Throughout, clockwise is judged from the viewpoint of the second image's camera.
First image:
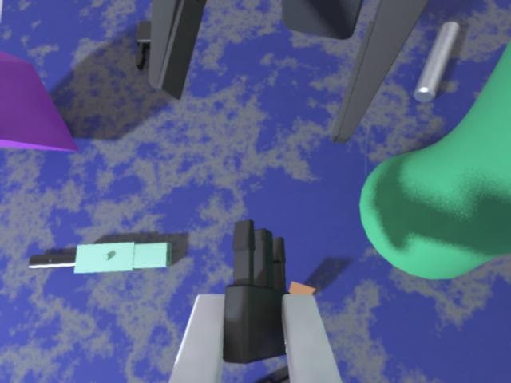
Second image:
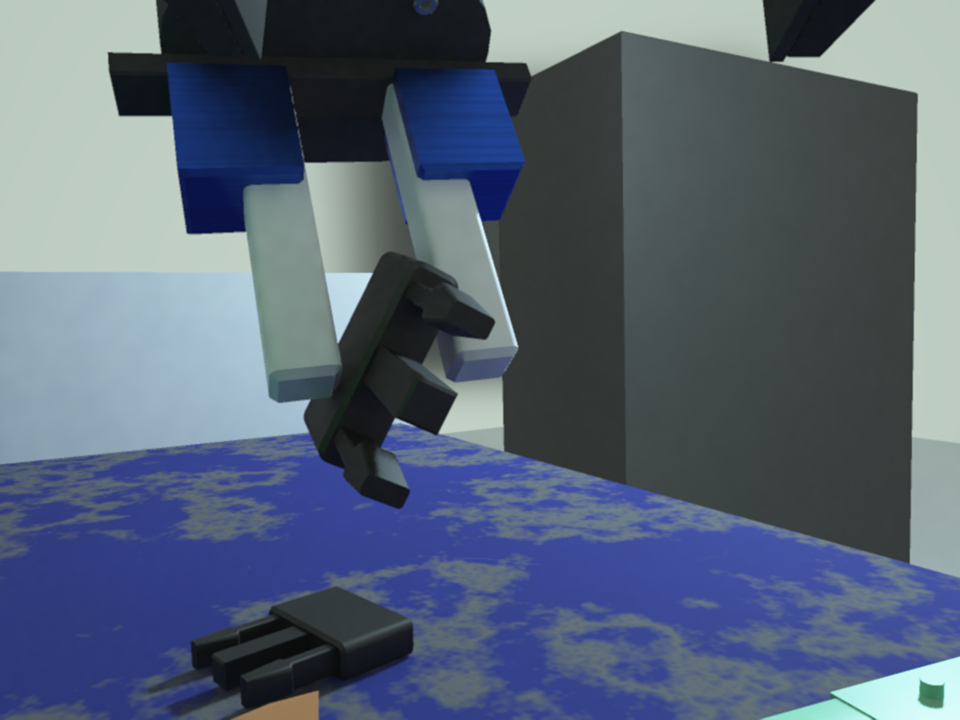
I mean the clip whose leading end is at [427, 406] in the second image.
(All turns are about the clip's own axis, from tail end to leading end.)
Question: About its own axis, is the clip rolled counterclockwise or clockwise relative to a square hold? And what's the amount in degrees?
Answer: 30 deg clockwise
